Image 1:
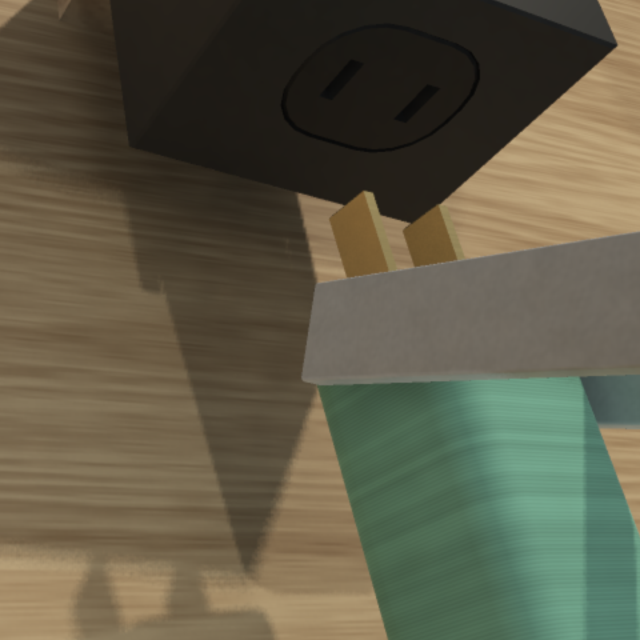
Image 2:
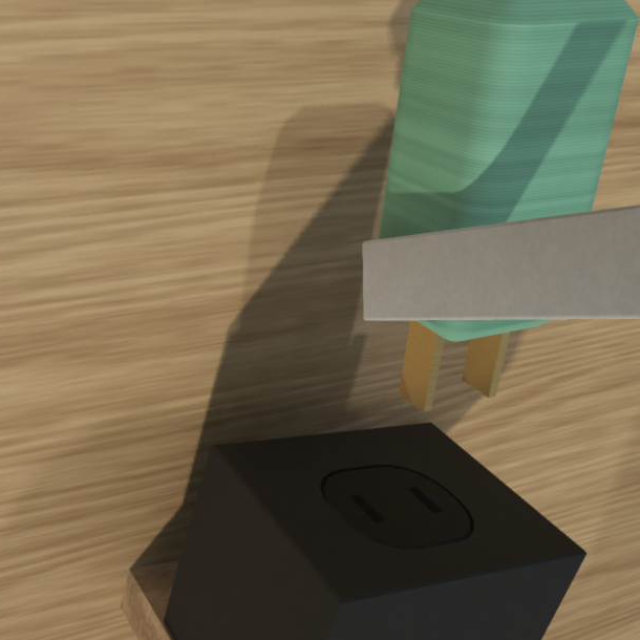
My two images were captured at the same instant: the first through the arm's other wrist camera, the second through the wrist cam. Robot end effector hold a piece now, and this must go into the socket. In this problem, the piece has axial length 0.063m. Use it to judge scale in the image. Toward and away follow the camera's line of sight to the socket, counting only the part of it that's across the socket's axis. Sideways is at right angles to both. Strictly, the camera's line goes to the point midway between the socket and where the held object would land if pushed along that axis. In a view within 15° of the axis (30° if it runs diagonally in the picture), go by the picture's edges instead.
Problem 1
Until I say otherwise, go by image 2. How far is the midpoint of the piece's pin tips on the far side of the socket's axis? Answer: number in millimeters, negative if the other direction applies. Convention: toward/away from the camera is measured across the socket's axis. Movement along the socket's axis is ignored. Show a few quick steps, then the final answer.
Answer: Image 2: leading end at (446,396), socket at (396,504)
Image 1: leading end at (387,210), socket at (379,92)
Let g be the gap along the axis, d the offset away from image 2's camera, and s the offset to the right in image 2
s ≈ 1.0 mm
In image 2 it looks 19.3 mm out along the axis: 0.85 g + 0.53 d = 19.3
In image 1 it looks -3.0 mm across the axis (right is positive): -0.98 d + 0.18 s = -3.0
Solving: g = 20.7 mm, d = 3.2 mm
So: 3.2

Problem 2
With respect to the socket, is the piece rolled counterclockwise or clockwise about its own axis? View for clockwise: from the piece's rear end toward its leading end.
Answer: Clockwise

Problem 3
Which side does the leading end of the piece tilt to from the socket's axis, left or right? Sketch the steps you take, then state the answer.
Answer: Leading end at (446,396)
50 mm back along its center line: (506,85)
If it were straight, that would be at (568,92)
The difference has a component of 59.9 px left
At about 7.72 px/mm, that's 59.9 / 7.72 = 7.8 mm
Its rear end leans asin(7.8 / 50) = 9° that way, so its leading end points right
So: Right
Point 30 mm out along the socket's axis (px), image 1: (430,268)
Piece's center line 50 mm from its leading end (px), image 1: (512,593)
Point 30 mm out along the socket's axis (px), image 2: (456,351)
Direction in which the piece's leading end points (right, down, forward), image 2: [0.00, 0.90, 0.43]
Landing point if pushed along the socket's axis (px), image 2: (406,497)
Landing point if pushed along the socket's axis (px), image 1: (354,92)

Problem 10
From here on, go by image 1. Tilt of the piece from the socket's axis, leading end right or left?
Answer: Left

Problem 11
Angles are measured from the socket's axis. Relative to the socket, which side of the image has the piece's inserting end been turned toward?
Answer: Left

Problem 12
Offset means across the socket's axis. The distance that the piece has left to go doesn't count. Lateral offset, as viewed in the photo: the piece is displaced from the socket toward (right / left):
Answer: Left

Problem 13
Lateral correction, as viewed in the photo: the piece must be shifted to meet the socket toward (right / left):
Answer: Right
